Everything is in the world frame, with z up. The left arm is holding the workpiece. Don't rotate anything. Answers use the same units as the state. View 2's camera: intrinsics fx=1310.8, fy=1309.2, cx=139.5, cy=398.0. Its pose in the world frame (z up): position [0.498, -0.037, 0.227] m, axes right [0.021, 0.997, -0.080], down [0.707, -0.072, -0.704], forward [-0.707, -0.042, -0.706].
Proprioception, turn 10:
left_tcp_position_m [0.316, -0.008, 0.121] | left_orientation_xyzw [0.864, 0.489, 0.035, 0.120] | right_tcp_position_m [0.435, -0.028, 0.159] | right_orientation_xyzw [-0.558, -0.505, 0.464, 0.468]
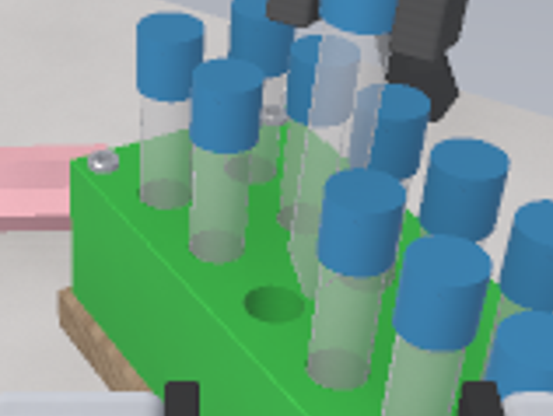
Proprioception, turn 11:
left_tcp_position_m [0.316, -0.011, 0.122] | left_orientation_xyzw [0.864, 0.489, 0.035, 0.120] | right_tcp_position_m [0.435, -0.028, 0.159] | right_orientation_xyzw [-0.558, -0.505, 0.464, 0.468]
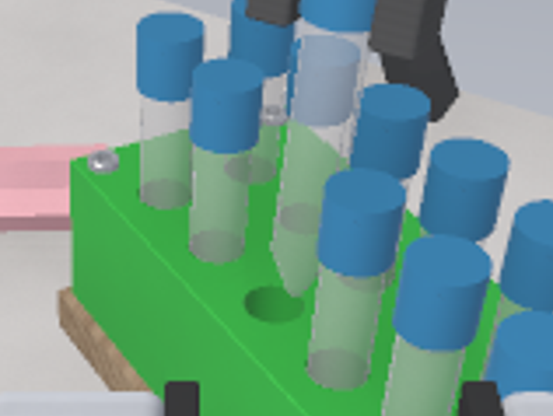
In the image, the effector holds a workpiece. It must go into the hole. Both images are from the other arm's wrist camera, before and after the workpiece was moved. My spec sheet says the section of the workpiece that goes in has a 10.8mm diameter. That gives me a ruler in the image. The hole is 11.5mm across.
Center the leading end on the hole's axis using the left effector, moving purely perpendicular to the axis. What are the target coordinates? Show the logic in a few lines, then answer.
Now at [0.316, -0.011, 0.122]
Move by [-0.005, -0.003, 0.000]
x: 0.316 - 0.005 = 0.311
y: -0.011 - 0.003 = -0.014
z: 0.122 + 0.000 = 0.122
=> [0.311, -0.014, 0.122]
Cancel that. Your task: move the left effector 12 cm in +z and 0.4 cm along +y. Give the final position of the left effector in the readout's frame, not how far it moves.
[0.316, -0.007, 0.242]
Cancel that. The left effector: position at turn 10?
[0.316, -0.008, 0.121]
